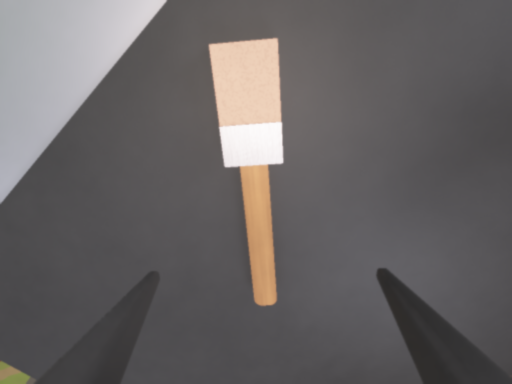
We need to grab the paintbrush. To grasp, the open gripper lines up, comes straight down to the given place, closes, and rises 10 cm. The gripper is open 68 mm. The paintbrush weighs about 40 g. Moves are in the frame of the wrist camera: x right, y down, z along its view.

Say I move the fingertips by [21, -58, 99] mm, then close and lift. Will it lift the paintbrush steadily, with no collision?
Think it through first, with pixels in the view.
Open fingertips: [240, 143] and [345, 140]
Their height above the table: 4 mm
Way in: a finger hits the paintbrush at [237, 150].
Answer: No
